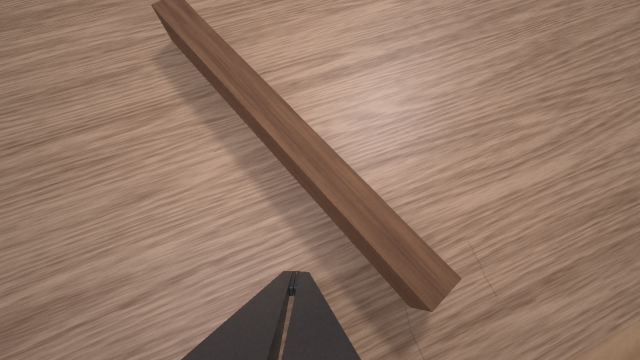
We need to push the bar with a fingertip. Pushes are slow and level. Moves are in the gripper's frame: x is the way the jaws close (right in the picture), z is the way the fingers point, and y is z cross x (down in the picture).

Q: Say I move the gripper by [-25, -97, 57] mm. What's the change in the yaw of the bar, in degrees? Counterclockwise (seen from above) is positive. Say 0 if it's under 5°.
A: 0
